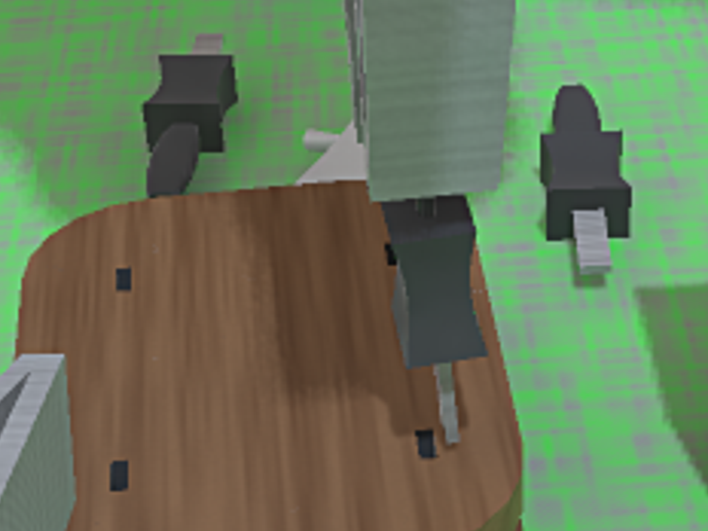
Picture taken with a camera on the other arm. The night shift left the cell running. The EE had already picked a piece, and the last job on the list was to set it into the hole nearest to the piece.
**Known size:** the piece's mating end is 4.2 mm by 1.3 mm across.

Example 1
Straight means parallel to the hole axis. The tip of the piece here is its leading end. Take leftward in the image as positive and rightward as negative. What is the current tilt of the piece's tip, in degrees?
-3.0°

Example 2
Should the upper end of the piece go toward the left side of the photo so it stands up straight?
No

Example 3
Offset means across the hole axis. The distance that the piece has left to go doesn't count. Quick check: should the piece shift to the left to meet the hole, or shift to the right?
It should shift to the left.

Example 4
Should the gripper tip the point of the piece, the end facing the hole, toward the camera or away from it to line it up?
Away from it
